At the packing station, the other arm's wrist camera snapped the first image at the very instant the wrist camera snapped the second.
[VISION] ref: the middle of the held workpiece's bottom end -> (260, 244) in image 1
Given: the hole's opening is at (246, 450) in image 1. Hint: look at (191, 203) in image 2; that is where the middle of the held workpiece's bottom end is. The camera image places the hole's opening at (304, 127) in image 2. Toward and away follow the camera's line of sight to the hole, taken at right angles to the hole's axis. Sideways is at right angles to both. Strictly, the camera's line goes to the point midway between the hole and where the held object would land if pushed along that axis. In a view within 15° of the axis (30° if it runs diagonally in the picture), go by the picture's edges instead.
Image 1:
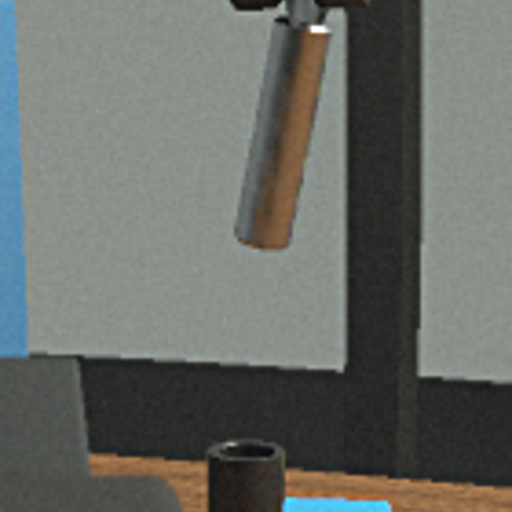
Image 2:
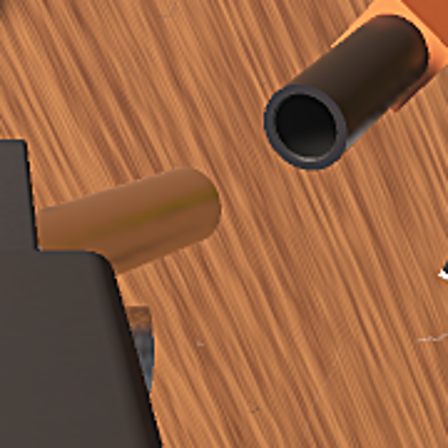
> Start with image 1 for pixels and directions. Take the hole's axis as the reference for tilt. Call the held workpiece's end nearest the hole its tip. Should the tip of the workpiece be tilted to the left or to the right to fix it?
The tip should be tilted to the right.

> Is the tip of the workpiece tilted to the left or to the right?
The tip is tilted to the left.

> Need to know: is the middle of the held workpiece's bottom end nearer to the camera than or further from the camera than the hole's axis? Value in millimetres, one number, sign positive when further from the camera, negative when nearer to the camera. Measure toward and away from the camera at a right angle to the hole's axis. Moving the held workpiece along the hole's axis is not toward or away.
-2.1

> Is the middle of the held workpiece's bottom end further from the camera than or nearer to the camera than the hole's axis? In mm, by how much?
Nearer, 2.1 mm

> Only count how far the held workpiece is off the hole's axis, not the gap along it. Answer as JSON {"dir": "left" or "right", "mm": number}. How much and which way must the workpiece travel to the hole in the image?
{"dir": "left", "mm": 2.2}

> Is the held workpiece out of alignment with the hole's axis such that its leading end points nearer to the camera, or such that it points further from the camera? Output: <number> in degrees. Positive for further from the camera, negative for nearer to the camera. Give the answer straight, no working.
7

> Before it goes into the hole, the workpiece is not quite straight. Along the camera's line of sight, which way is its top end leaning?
Toward the camera

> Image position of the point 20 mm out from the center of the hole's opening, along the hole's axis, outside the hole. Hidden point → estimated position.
(246, 328)

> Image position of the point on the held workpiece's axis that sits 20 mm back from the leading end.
(285, 118)

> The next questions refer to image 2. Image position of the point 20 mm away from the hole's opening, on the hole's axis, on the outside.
(241, 183)

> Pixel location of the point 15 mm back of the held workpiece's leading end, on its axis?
(120, 228)

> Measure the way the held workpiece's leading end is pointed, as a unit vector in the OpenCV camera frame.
[0.64, -0.23, 0.73]

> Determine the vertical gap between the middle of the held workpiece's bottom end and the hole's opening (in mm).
33.6 mm

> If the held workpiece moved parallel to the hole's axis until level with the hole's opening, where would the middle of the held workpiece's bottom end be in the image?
(306, 107)

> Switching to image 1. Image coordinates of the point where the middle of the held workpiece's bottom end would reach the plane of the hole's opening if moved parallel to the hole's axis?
(260, 454)

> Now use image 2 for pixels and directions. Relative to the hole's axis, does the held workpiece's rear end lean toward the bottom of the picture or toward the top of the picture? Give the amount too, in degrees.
Up, 10°

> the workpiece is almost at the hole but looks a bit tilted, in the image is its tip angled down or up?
its tip is angled down.
